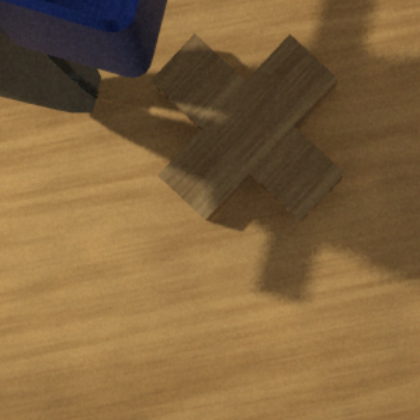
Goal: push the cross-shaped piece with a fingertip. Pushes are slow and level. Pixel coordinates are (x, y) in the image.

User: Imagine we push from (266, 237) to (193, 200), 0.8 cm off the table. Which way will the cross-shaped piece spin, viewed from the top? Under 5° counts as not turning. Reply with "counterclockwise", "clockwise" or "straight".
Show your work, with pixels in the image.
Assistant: In the image, it goes mostly left.
The center of mass is at (249, 131).
The push's line passes below the center of mass.
Pushing left, below the center of mass, turns it clockwise.
Answer: clockwise
